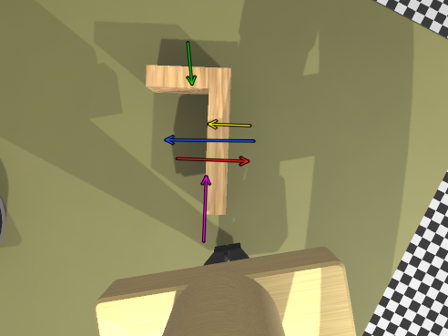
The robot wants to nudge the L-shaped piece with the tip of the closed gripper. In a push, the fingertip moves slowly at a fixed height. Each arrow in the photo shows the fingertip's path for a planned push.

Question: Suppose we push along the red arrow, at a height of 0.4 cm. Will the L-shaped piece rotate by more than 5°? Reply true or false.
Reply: true
